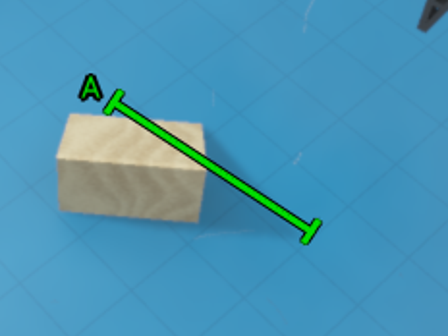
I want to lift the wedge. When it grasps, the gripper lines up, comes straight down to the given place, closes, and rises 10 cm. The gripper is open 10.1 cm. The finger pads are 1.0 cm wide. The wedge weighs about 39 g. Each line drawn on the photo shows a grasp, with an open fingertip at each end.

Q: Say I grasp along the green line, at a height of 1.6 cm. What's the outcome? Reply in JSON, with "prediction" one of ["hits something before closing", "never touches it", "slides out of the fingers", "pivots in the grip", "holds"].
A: {"prediction": "slides out of the fingers"}
